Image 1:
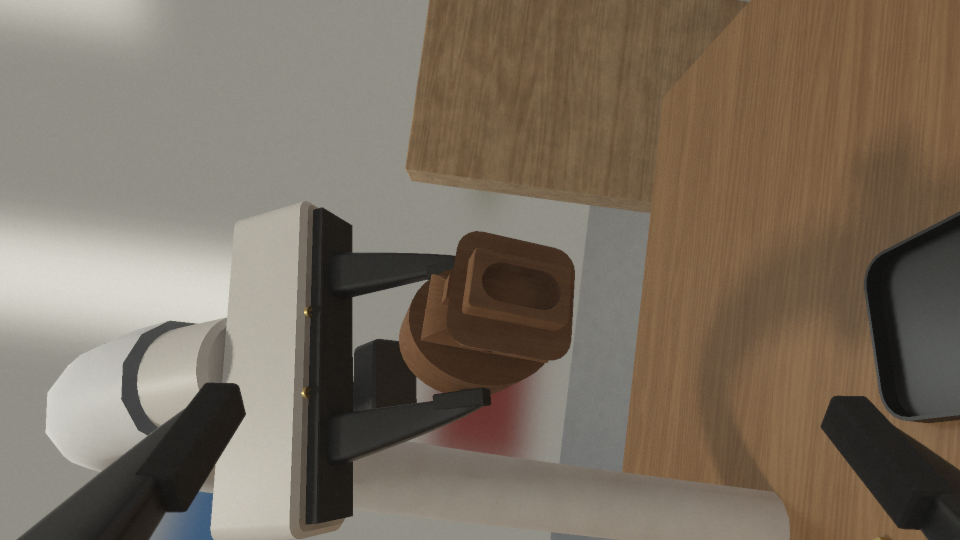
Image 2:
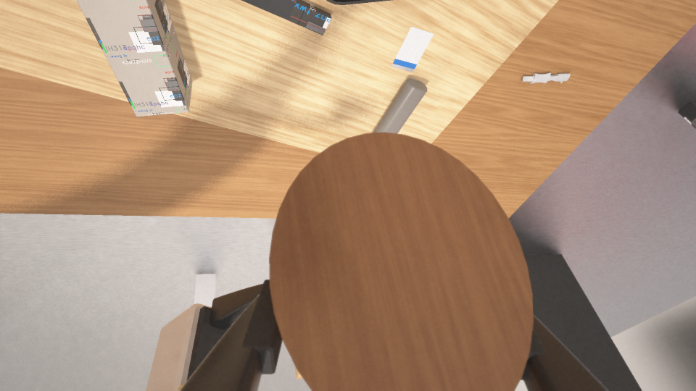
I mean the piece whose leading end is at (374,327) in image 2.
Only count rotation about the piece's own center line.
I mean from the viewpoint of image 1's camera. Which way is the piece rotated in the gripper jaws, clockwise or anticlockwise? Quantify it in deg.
Clockwise, 12°
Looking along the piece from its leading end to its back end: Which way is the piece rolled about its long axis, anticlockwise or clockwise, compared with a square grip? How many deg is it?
Clockwise, 12°
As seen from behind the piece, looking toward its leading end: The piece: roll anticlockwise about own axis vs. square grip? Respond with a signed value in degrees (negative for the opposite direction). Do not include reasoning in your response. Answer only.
12
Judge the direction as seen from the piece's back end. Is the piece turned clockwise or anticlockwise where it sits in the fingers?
Anticlockwise
